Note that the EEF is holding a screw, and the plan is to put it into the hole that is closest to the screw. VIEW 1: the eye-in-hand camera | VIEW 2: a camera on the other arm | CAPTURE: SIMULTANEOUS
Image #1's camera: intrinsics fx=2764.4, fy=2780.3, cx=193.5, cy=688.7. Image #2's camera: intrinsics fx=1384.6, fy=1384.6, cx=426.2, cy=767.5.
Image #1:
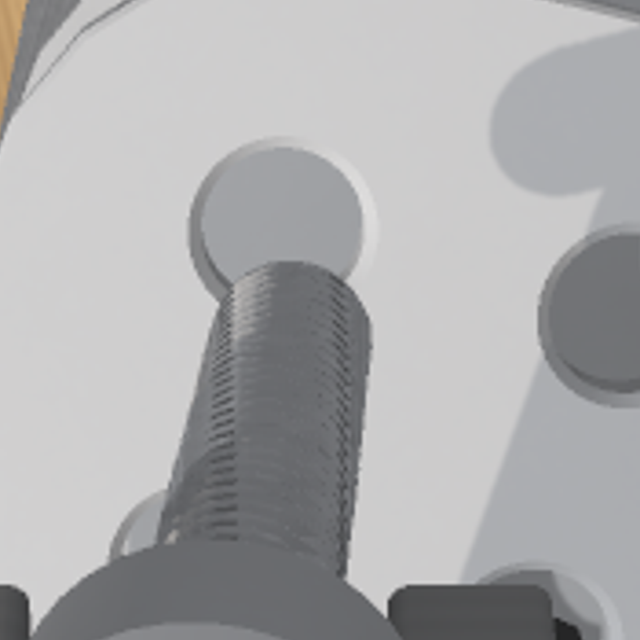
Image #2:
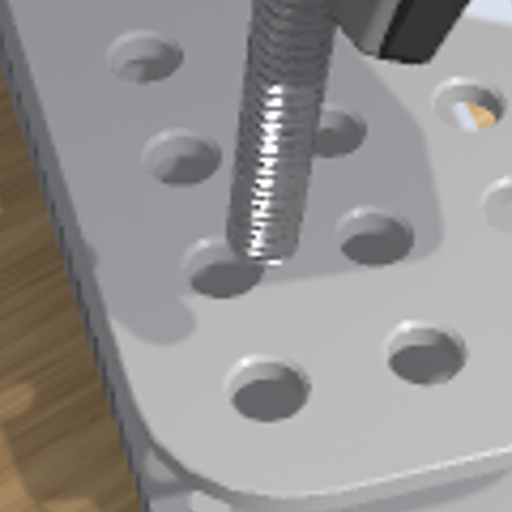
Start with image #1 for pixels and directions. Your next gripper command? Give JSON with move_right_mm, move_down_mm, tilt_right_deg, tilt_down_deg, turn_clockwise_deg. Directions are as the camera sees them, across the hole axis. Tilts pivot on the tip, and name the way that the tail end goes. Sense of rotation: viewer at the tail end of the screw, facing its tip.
{"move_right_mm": 0.2, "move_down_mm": -0.5, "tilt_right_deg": 5, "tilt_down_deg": -8, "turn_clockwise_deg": 0}
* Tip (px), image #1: [291, 334]
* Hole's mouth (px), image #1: [283, 232]
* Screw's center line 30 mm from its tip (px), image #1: [242, 605]
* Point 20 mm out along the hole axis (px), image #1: [293, 310]
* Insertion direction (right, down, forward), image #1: [0.00, -0.35, 0.94]
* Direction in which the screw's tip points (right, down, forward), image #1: [0.10, -0.46, 0.88]
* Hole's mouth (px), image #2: [266, 387]
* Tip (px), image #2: [261, 240]
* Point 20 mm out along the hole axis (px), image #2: [258, 263]
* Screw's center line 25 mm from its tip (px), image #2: [292, 36]
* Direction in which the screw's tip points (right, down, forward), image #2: [-0.22, 0.41, 0.88]
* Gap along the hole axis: 23.2 mm
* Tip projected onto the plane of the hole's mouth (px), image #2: [270, 386]
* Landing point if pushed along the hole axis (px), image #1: [280, 241]
